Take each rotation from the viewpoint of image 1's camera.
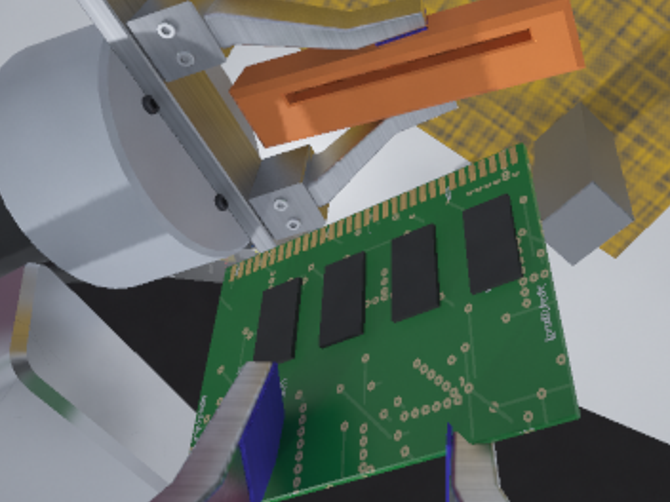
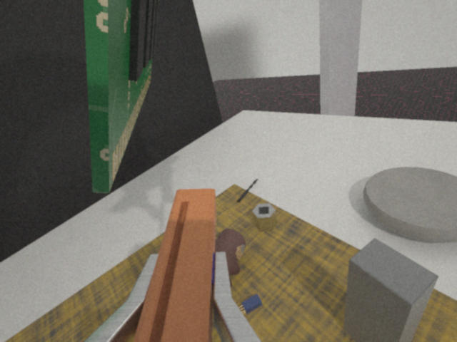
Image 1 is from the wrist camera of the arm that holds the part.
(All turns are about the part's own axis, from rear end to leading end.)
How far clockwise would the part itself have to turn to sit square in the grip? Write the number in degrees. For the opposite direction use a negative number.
29
